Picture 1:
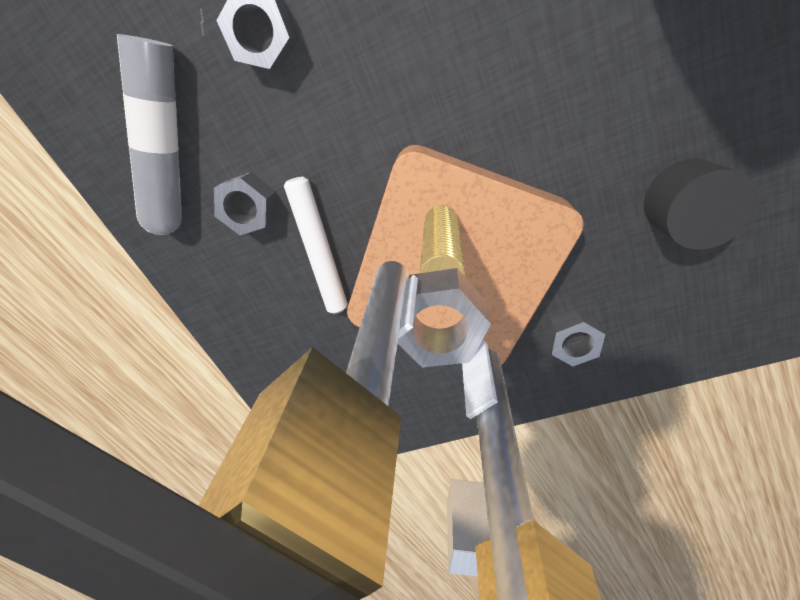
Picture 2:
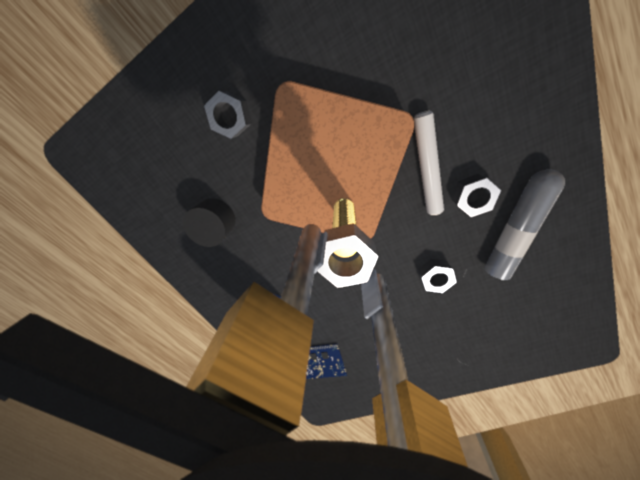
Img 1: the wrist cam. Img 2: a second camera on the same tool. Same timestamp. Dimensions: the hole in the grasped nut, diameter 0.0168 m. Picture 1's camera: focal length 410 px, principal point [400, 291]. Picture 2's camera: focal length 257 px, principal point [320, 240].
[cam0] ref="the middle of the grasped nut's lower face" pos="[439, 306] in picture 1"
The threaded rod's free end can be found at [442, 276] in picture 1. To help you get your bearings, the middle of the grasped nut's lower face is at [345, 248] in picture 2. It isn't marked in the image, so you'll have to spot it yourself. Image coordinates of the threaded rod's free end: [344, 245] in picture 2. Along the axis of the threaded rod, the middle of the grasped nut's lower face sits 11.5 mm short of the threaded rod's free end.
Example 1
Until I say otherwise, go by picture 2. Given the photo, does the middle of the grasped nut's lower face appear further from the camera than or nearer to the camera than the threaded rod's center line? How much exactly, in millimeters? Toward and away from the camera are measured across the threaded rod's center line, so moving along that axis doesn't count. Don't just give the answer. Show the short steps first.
Picture 2: leading end at [345, 248], threaded rod at [344, 245]
Picture 1: leading end at [439, 306], threaded rod at [442, 276]
Let g be the gap along the axis, d the offset away from picture 2's camera, and s the offset to the right in picture 2
s ≈ 0.5 mm
In picture 2 it looks 1.2 mm out along the axis: 0.5 g + 0.87 d = 1.2
In picture 1 it looks 9.7 mm out along the axis: 0.44 g - 0.89 d - 0.1 s = 9.7
Solving: g = 11.5 mm, d = -5.3 mm
Answer: 5.3 mm nearer
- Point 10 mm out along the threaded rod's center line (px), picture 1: [442, 290]
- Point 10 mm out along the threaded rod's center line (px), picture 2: [344, 255]
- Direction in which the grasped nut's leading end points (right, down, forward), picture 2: [0.08, -0.48, 0.88]
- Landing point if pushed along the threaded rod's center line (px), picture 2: [345, 237]
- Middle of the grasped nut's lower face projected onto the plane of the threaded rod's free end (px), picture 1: [439, 289]
